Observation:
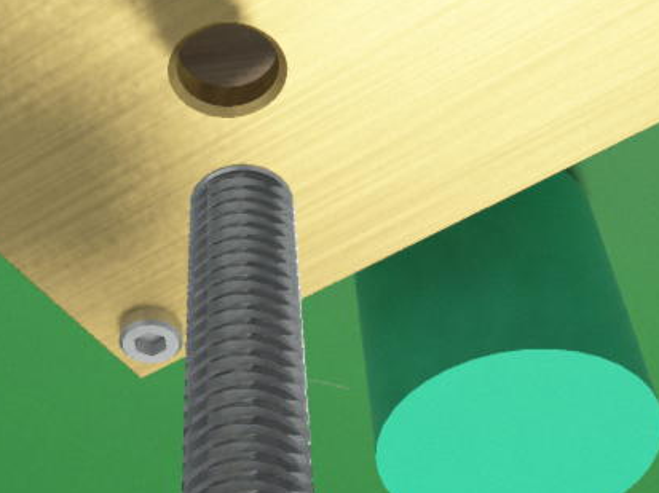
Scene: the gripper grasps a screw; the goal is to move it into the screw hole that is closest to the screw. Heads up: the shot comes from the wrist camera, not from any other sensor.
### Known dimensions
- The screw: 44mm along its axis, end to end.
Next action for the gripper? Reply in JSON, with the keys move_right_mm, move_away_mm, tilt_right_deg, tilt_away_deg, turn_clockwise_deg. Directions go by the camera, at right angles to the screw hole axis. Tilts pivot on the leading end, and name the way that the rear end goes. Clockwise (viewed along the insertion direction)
{"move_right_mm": -1.0, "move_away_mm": -0.7, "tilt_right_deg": 0, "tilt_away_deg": 1, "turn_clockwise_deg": 0}

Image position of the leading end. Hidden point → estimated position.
x=242, y=201

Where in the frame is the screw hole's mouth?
x=227, y=71

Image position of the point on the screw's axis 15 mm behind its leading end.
x=245, y=356

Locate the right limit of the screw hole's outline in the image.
x=279, y=70

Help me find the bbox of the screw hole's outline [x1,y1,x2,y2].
[175, 28, 279, 111]

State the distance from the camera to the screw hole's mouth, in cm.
10.9 cm

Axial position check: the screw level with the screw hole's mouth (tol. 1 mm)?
no

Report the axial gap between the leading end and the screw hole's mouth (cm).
1.5 cm

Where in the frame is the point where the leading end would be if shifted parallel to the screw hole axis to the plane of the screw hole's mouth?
x=239, y=77

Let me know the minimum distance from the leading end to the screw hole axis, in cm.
0.1 cm
